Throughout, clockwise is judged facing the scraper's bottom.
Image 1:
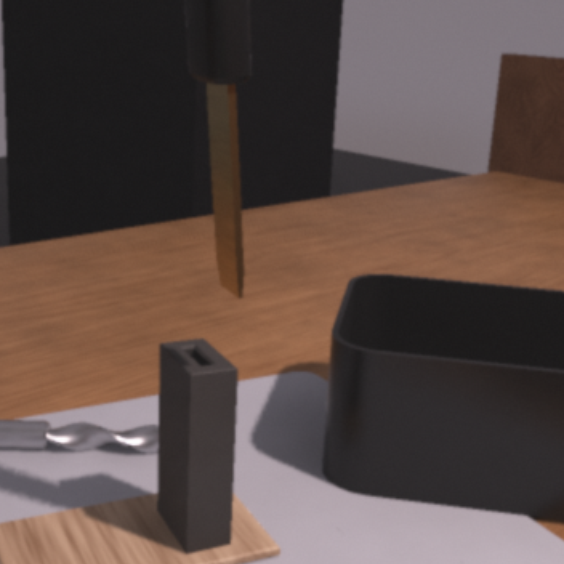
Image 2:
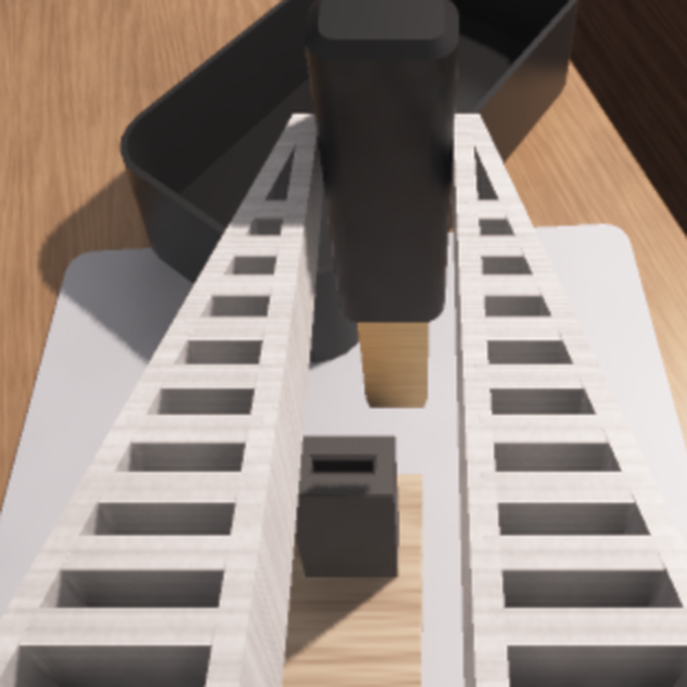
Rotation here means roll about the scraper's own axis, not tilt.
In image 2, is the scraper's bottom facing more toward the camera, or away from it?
away
